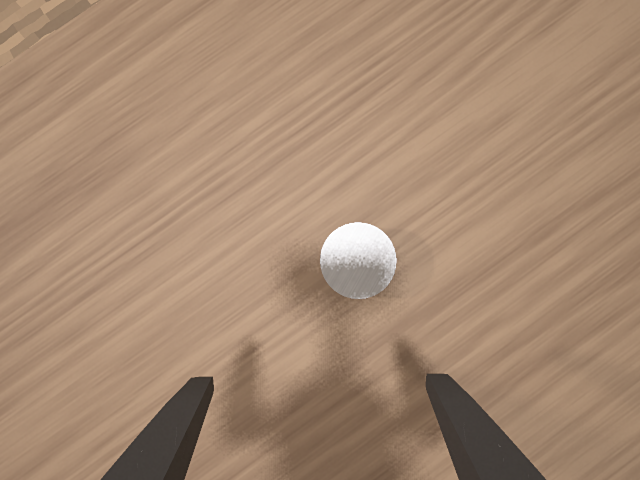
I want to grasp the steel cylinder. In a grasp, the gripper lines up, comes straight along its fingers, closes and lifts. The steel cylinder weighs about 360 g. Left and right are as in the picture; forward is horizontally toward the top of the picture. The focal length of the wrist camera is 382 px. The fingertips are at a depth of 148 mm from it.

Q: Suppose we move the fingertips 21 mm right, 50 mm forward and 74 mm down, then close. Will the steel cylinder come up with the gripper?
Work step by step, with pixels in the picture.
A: Open fingertips: (285, 254) and (425, 252)
Their height above the table: 25 mm
Way in: clear.
The fingers overlap it by 7 mm from their tips.
Width at the pads: 42 mm
Once gripped, the pads press on it head-on.
Weight: about 360 g
Center of mass: (355, 260)
The pads can hold that.
Answer: Yes
